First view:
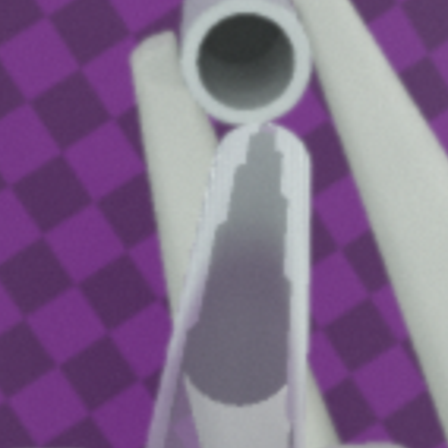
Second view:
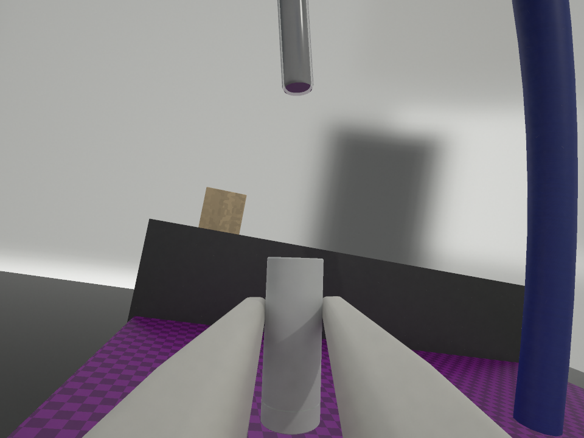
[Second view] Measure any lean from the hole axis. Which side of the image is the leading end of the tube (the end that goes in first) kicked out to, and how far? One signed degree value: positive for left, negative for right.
-5°
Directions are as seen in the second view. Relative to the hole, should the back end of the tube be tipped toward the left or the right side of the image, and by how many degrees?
Toward the right side, 5 degrees
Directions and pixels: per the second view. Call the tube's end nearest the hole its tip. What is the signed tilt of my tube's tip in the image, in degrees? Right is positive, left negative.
5°
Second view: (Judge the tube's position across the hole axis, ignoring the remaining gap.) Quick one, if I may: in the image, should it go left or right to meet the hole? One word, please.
right
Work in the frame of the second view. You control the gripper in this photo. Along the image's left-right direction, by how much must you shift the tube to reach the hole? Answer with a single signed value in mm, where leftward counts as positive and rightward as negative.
-1 mm
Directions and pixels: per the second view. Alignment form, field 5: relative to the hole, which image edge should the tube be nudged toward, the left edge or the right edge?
Right edge
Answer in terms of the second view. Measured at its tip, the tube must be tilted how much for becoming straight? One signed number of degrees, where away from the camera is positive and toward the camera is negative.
-2°
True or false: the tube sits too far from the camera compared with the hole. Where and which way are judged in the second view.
False
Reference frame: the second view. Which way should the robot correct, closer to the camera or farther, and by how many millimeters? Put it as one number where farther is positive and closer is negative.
+3 mm
